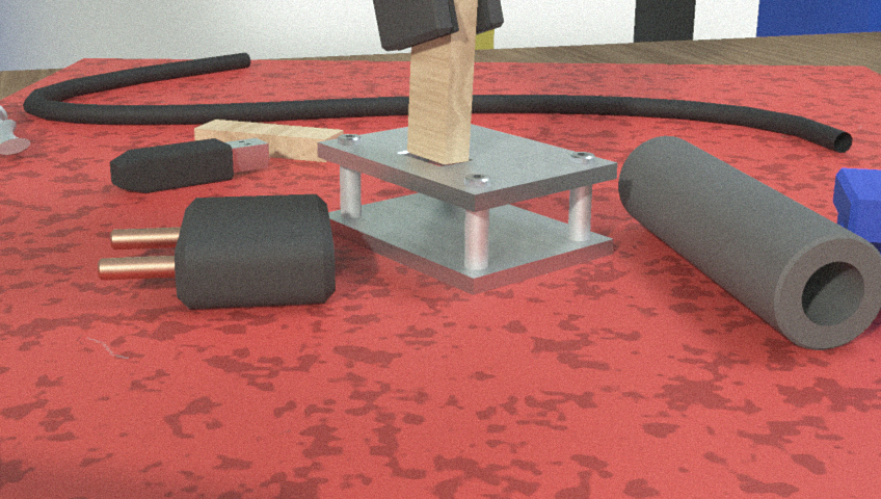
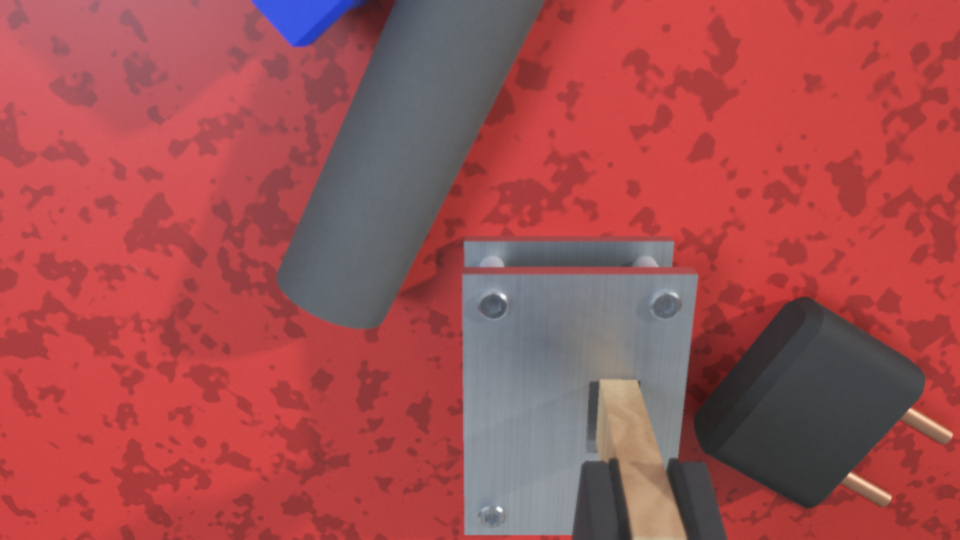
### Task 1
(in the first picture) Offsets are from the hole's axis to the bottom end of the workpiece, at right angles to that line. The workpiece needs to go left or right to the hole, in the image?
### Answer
Left
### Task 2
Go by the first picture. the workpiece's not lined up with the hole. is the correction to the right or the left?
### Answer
to the left
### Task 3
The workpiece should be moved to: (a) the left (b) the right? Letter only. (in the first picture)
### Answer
a
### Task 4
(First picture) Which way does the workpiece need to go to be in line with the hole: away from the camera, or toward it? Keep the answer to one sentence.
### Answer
It needs to go away from the camera.
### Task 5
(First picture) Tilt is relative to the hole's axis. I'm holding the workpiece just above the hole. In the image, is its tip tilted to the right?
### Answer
No
